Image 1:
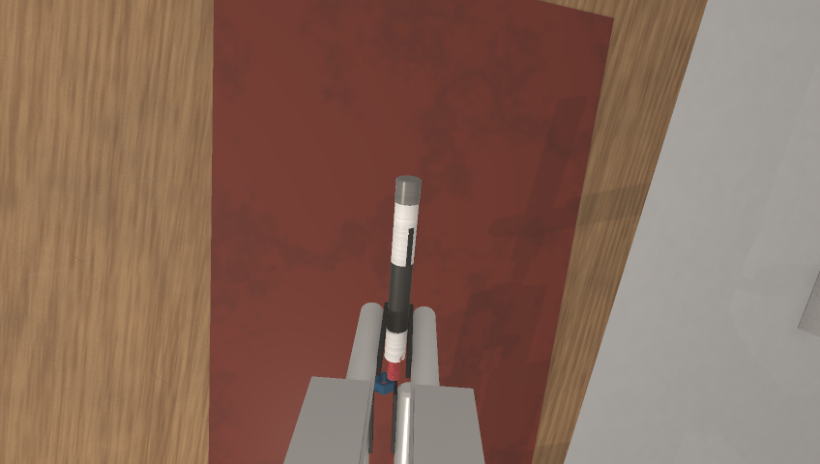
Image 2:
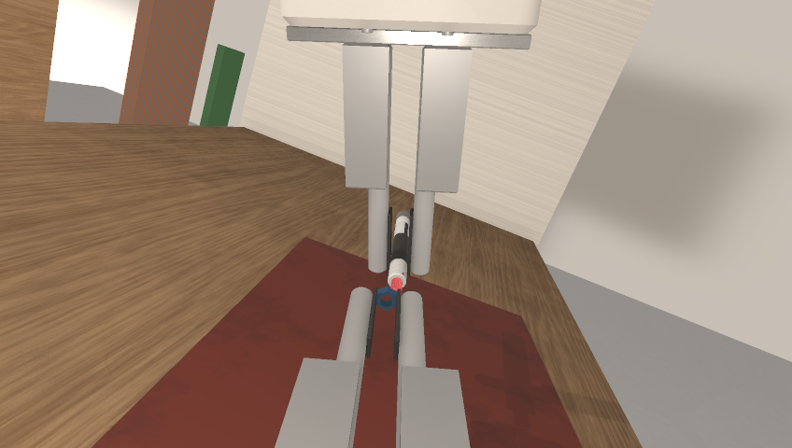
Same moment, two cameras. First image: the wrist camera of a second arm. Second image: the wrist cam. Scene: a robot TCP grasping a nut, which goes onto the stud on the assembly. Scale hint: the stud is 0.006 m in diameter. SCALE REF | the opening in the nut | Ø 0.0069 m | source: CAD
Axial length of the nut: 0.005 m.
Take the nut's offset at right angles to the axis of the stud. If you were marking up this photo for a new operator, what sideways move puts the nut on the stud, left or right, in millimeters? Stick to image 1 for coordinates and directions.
Right, 4.3 mm
